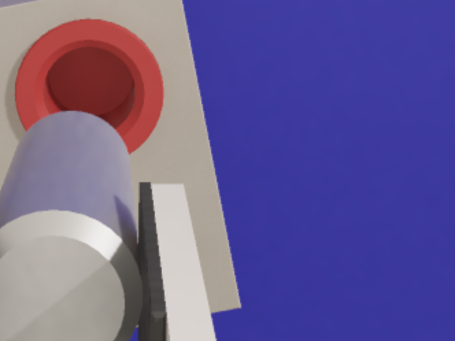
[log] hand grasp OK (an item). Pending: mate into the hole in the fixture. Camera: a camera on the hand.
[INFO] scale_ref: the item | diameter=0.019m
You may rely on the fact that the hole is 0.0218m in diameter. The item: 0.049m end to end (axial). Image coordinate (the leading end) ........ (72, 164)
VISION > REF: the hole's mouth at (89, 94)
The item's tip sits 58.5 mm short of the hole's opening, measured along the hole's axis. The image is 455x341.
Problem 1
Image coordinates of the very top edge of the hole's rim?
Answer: (89, 48)

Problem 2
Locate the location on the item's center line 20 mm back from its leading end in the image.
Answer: (66, 207)

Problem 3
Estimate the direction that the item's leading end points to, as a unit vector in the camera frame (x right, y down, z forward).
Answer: [0.00, -0.10, 1.00]

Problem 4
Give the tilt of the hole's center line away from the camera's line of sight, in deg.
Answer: 14

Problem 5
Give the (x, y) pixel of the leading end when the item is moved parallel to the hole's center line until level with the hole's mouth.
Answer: (82, 83)

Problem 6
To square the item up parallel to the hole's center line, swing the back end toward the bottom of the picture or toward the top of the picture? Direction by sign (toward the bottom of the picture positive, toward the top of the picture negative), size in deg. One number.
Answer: 1

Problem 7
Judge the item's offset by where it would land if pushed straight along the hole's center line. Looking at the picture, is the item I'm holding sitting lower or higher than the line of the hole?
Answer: higher
